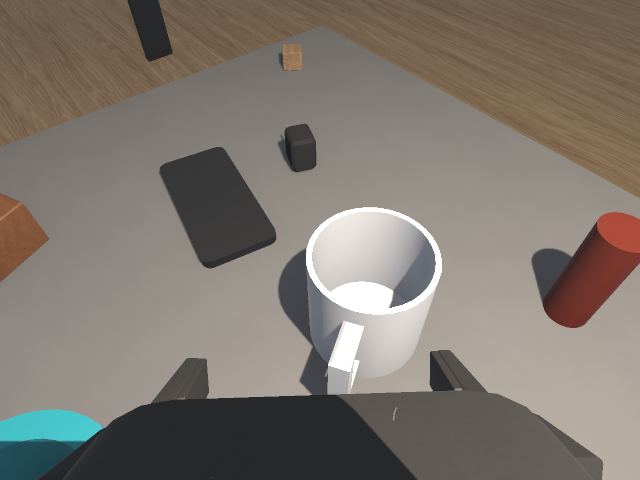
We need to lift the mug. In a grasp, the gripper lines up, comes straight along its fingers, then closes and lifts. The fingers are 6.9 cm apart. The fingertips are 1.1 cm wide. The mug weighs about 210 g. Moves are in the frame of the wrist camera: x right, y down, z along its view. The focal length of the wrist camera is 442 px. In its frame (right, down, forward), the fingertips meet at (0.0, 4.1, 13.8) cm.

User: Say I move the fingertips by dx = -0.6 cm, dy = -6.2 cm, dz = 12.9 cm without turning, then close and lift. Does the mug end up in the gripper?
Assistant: No
